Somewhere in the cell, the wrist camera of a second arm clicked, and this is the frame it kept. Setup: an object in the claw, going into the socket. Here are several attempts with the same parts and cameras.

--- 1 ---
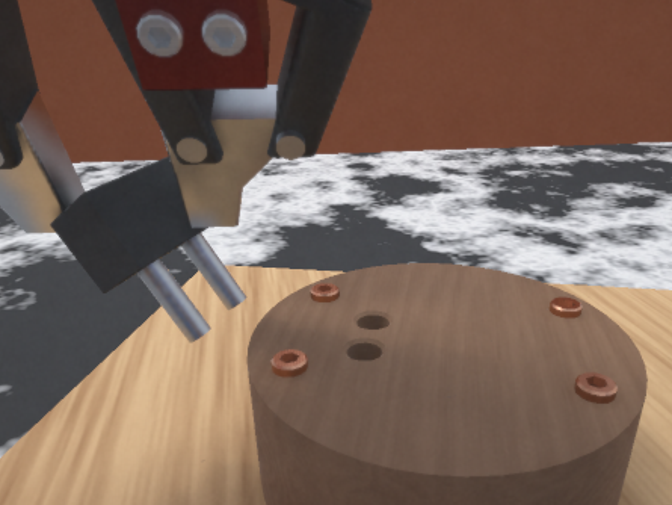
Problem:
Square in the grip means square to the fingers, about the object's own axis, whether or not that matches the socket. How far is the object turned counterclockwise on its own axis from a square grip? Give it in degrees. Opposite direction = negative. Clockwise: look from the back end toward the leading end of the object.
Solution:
-33
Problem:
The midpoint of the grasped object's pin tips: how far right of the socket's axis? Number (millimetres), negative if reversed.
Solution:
-30
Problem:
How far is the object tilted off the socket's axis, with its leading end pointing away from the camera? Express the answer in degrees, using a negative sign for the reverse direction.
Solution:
-15
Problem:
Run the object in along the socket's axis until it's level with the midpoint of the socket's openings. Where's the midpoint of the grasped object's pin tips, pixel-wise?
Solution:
[223, 342]
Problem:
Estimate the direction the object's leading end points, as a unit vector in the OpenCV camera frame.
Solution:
[0.53, 0.82, 0.23]
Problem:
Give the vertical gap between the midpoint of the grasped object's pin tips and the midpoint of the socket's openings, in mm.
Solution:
5

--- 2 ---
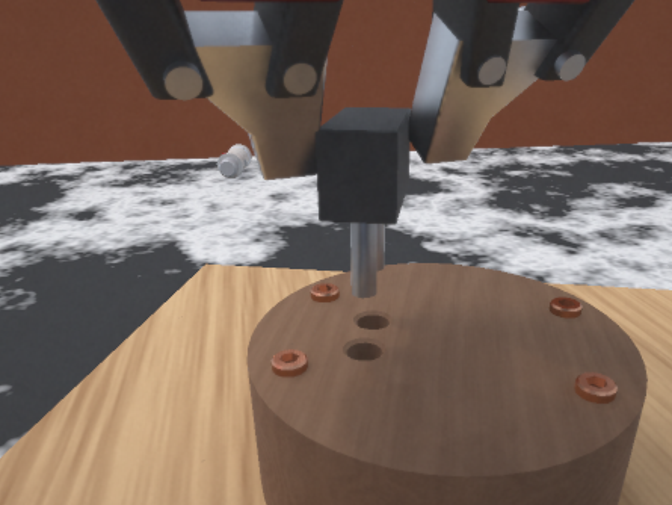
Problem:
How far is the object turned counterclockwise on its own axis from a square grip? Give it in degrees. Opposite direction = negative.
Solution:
-30
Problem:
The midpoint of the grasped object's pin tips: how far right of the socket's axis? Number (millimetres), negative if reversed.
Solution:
0
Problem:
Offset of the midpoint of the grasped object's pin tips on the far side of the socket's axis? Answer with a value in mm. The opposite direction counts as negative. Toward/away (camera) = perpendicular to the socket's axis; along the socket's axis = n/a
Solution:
0
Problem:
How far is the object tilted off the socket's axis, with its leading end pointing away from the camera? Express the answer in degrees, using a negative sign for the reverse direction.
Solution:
1
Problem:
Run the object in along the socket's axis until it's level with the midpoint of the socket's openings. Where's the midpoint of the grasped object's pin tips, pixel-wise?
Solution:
[369, 332]
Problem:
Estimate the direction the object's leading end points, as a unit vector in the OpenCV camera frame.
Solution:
[0.01, 0.90, 0.43]
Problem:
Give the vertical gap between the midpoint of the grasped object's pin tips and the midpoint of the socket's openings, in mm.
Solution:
12

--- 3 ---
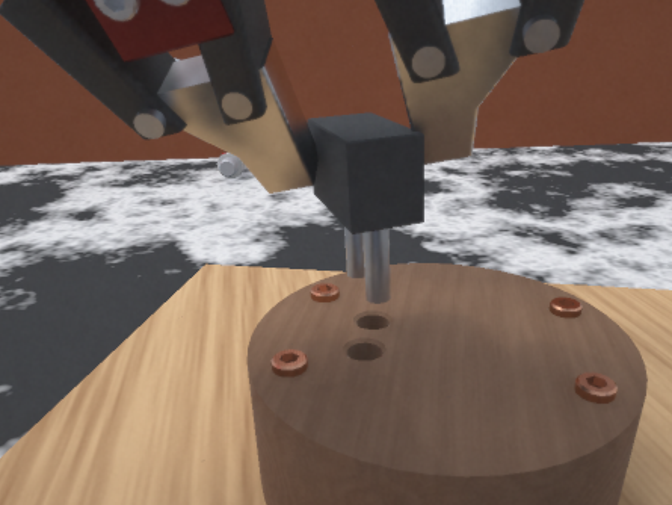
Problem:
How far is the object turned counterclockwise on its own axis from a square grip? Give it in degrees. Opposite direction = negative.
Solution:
28
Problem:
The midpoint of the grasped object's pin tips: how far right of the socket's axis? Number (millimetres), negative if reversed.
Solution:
0
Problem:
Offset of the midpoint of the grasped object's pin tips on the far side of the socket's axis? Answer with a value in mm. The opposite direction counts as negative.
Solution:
0
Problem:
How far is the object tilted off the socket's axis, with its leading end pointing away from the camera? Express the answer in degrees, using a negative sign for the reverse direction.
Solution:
1
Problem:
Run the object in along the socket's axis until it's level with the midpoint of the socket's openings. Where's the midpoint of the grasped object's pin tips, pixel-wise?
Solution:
[368, 333]
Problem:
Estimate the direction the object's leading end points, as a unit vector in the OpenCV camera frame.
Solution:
[0.04, 0.90, 0.44]
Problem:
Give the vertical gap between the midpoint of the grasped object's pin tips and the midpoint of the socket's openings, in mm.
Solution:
11

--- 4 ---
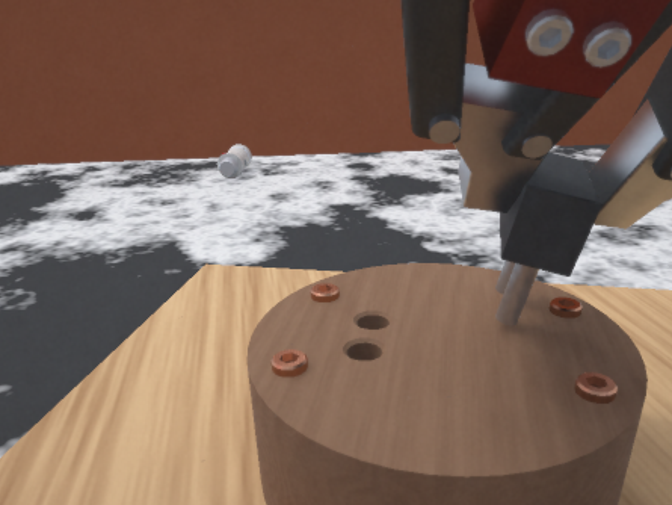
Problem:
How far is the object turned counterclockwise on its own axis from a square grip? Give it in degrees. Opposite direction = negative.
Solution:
-18
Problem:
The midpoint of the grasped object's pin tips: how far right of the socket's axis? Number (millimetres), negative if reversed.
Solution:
29
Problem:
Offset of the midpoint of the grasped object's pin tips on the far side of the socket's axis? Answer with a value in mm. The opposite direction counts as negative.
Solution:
13
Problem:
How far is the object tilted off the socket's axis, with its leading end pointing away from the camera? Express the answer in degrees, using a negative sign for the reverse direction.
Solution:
5
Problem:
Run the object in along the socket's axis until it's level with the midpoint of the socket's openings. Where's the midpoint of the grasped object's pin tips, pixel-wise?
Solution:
[504, 313]
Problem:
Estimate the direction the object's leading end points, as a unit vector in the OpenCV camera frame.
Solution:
[-0.19, 0.83, 0.52]
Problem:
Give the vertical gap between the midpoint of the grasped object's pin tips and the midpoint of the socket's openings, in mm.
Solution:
2
